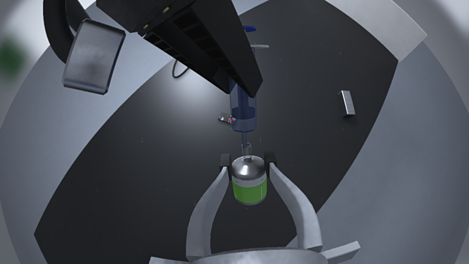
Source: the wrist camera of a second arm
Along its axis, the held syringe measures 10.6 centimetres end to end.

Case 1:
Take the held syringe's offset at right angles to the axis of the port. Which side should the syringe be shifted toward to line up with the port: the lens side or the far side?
the far side

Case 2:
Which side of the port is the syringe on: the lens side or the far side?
the lens side

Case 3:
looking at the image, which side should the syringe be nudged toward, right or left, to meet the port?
right

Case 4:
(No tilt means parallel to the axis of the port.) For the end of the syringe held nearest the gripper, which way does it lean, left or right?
right

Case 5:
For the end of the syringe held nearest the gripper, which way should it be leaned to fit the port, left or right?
left
